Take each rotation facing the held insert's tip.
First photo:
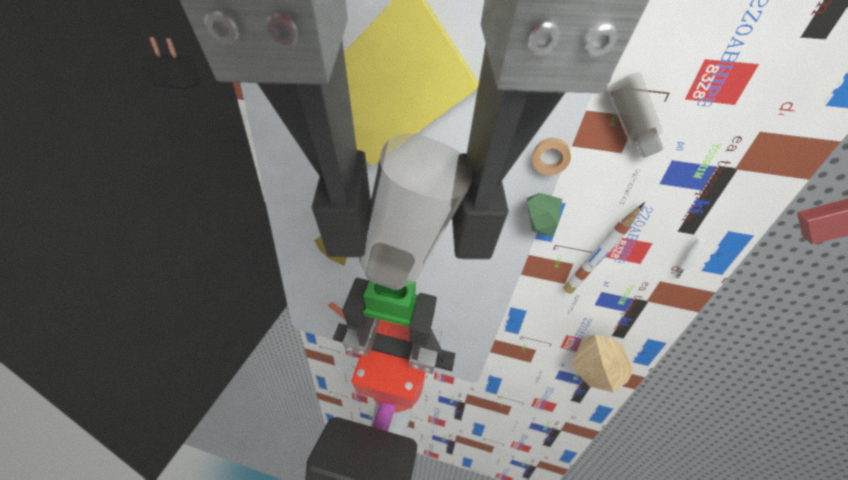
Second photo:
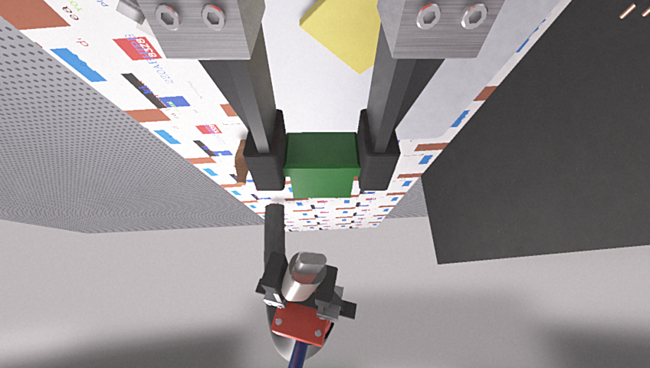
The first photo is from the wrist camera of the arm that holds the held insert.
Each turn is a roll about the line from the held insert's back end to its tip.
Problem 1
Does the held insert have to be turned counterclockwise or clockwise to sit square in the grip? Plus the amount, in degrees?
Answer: clockwise, 15 deg
